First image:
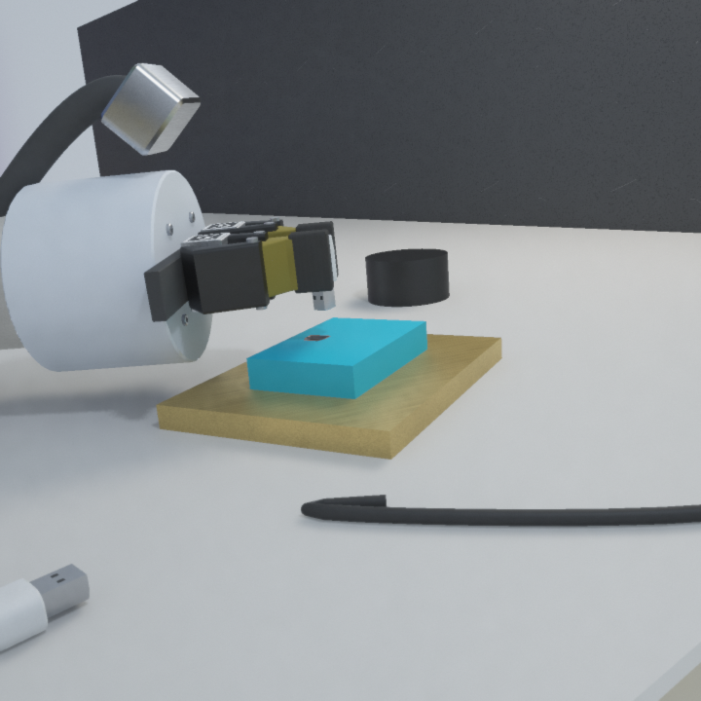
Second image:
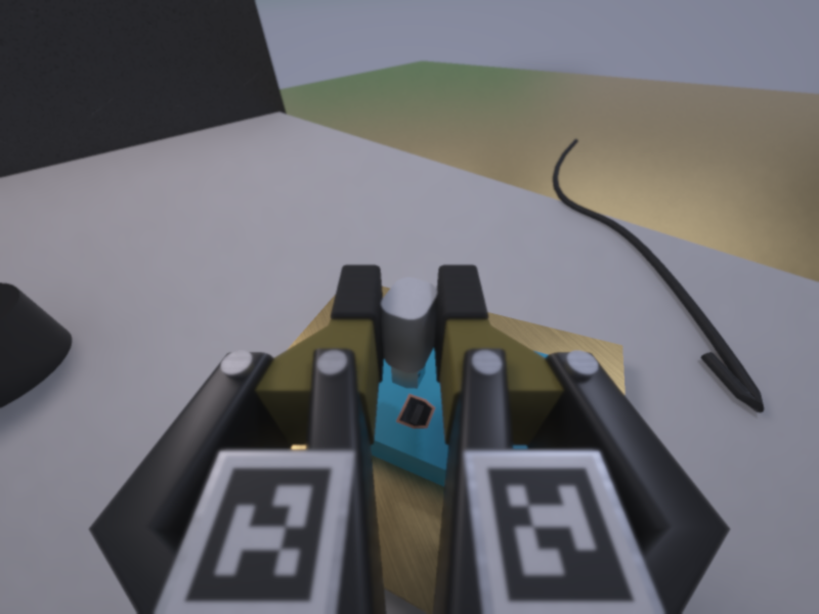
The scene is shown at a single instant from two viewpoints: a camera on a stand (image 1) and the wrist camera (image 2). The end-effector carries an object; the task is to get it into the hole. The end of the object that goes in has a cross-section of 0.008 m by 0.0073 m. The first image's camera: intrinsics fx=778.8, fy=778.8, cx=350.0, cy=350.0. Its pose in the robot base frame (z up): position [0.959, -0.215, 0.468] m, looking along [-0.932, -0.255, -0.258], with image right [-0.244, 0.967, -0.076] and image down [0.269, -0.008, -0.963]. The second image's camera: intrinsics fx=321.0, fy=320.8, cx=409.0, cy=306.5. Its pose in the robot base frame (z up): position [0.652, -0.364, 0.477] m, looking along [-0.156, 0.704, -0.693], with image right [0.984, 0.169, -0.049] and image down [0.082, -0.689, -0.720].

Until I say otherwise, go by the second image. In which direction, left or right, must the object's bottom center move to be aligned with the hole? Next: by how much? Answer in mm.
Right, 1.3 mm

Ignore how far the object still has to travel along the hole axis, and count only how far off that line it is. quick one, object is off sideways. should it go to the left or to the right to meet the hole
to the right

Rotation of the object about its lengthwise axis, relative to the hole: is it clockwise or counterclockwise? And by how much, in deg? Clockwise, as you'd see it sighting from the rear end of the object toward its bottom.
Clockwise, 2 degrees

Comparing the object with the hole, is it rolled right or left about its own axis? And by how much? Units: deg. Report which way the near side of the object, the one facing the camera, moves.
Left, 2 degrees

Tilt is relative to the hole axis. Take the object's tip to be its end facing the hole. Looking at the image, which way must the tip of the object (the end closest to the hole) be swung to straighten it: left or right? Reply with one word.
right

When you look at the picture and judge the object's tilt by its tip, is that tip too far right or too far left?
The tip is too far left.

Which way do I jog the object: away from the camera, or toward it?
toward

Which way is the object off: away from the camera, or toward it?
away
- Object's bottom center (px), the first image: (323, 308)
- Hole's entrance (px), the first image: (316, 338)
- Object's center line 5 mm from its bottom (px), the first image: (322, 297)
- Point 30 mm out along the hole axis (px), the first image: (309, 270)
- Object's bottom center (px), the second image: (409, 376)
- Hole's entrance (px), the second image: (416, 412)
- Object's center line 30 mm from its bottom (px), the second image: (409, 301)
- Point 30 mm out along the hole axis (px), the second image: (412, 351)
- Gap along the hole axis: 12.8 mm
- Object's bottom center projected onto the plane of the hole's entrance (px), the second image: (411, 399)
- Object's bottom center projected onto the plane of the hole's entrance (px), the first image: (326, 336)

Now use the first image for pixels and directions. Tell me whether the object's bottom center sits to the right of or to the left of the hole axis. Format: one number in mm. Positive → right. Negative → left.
4.6

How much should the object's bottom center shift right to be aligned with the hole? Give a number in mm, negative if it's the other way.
-4.6

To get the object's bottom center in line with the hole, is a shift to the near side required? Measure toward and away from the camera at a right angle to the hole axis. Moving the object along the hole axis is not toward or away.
Yes

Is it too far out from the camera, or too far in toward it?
Too far out from the camera, 1.0 mm.
